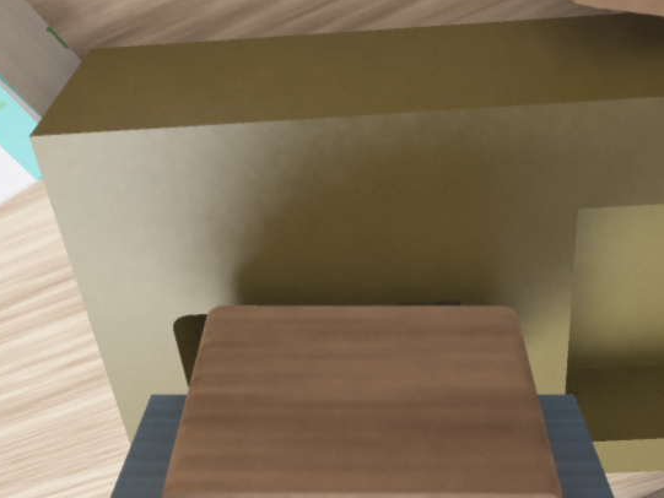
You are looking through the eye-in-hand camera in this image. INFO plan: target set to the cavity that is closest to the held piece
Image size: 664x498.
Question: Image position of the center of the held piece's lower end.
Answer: (362, 349)
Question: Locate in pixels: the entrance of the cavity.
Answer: (324, 350)
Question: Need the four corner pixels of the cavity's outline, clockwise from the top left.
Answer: (169, 315), (470, 299), (471, 383), (190, 397)
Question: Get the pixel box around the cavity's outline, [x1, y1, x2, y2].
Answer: [169, 299, 471, 397]
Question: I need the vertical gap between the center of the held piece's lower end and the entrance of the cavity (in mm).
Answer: 6.1
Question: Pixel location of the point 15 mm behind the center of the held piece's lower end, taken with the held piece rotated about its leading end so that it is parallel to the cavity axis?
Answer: (362, 421)
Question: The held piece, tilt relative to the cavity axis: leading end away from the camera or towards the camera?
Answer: away
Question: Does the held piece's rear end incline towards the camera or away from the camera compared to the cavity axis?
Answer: towards
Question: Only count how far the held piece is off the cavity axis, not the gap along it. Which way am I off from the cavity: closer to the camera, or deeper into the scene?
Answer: Closer to the camera.
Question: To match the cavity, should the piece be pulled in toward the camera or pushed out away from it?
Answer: Pushed out
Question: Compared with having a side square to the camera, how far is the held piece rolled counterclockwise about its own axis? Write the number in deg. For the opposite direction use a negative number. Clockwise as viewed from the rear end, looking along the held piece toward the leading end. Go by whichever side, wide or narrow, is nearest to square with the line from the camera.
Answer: 0
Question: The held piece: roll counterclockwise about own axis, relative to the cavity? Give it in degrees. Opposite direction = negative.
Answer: -4
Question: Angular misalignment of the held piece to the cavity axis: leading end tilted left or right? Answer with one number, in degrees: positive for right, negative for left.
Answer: 0
